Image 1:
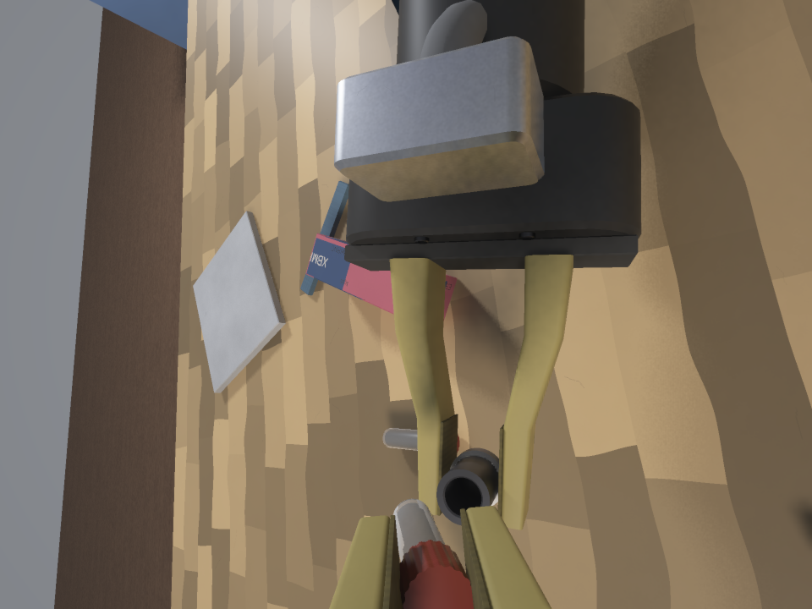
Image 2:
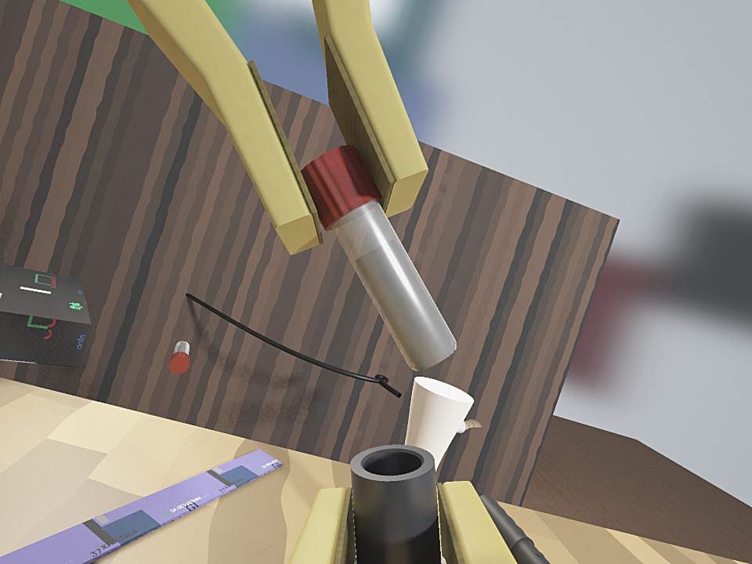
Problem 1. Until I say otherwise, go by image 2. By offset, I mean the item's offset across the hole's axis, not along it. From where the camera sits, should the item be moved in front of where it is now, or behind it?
in front
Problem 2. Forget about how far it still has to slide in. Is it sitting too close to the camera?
No
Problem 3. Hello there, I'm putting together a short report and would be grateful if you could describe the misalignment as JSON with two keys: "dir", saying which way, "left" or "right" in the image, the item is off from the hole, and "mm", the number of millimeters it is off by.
{"dir": "right", "mm": 9.5}
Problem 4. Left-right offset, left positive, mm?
-9.5 mm
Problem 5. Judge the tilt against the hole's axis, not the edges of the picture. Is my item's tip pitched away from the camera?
Yes.
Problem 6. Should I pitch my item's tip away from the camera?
No.
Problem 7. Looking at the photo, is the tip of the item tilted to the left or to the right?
To the right.
